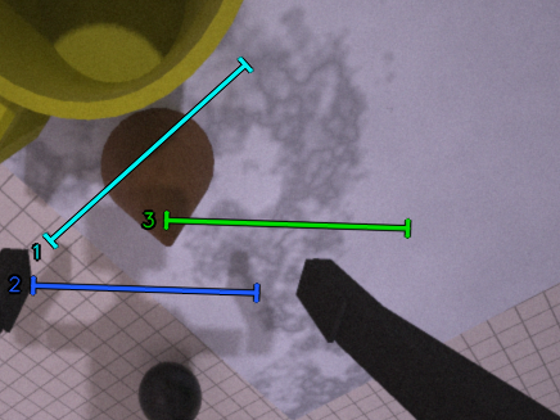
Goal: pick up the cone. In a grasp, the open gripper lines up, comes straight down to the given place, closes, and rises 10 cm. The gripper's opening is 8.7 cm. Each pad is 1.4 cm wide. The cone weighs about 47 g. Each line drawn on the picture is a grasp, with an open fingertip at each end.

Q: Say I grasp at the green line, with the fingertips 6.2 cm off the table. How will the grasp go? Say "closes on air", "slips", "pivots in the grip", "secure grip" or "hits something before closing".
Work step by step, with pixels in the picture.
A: Open fingertips: (166, 220) and (407, 228)
Way in: a finger hits the cone at (171, 236).
Answer: hits something before closing
